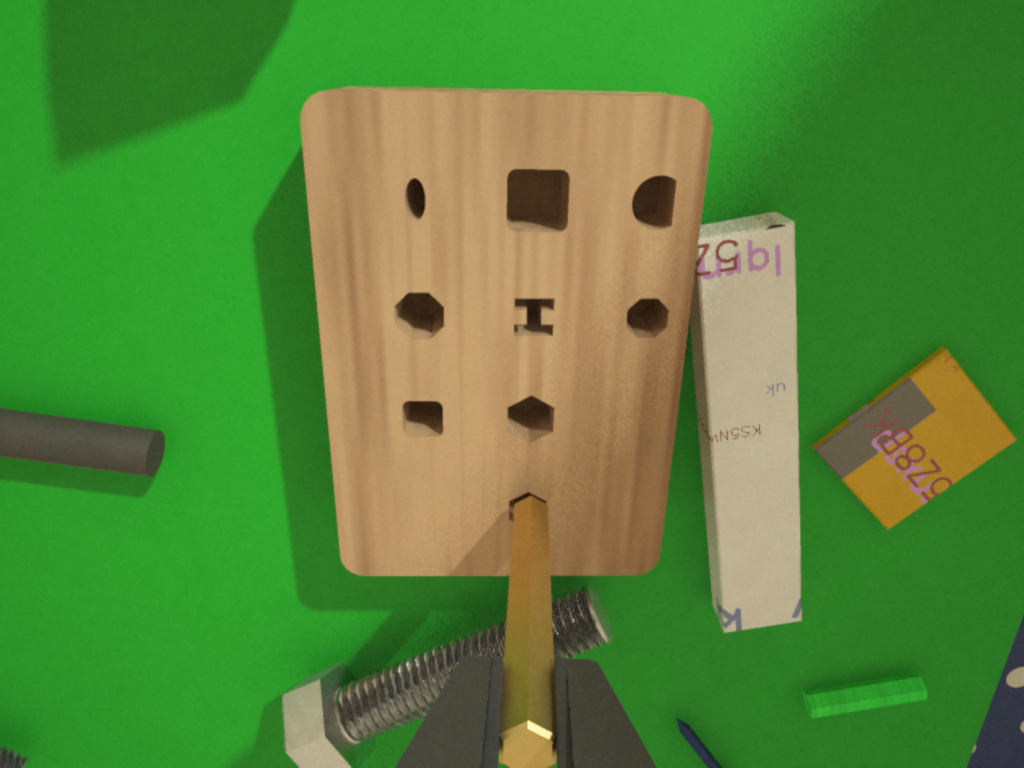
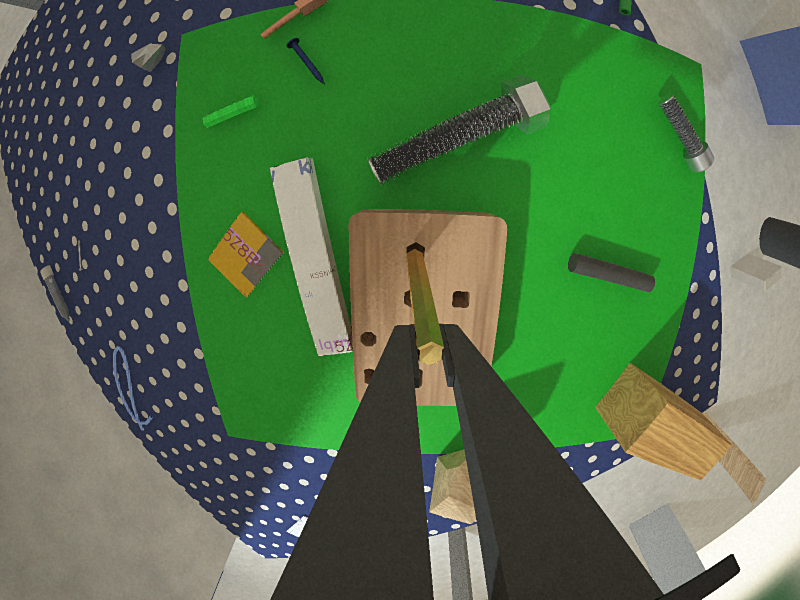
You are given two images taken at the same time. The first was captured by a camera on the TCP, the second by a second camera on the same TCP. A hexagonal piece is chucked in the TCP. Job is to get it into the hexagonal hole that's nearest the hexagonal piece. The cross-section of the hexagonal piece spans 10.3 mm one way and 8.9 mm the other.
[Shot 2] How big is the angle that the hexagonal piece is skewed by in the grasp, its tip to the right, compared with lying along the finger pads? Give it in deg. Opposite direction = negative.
0
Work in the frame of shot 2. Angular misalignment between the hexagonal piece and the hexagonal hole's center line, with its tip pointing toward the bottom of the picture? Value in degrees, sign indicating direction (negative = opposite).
-9
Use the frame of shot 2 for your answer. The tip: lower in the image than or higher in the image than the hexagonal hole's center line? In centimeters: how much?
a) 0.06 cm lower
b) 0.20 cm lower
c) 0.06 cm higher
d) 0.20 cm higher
b
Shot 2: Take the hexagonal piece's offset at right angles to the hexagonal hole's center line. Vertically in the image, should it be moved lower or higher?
Higher
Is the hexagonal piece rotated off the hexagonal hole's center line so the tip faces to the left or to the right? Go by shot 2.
Left
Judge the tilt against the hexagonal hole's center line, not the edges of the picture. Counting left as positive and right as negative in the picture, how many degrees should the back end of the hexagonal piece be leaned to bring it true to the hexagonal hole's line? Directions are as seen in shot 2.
3°
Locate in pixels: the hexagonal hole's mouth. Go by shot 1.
[527, 510]
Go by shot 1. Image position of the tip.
[530, 512]
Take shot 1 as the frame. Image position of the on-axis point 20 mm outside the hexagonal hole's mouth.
[531, 554]
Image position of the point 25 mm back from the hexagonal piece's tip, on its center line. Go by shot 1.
[530, 556]
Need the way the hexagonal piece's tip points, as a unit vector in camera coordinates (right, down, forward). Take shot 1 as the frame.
[0.03, -0.25, 0.97]
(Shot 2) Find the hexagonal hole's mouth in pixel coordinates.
[415, 252]
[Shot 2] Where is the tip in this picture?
[414, 257]
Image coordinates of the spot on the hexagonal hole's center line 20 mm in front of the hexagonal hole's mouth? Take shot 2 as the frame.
[416, 260]
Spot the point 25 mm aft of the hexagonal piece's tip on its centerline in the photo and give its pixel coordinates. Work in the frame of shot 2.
[417, 275]
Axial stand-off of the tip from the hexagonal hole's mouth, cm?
0.39 cm
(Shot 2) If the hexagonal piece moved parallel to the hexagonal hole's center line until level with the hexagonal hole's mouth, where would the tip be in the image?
[414, 255]
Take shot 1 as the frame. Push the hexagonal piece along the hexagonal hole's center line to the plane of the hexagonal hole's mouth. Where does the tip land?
[530, 504]
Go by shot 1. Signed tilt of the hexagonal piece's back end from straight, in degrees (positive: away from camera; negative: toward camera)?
-10°
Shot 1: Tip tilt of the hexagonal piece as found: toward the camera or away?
As found, the tip is tilted 10° away from the camera.
